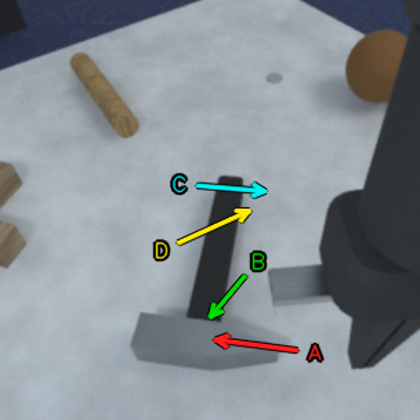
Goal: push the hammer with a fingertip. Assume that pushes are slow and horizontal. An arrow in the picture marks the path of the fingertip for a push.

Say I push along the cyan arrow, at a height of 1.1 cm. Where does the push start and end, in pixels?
From [197, 185] to [264, 191]

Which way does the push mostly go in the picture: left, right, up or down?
right

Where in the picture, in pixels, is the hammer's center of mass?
[196, 333]

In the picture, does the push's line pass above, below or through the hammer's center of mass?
Above it

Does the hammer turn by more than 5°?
Yes.
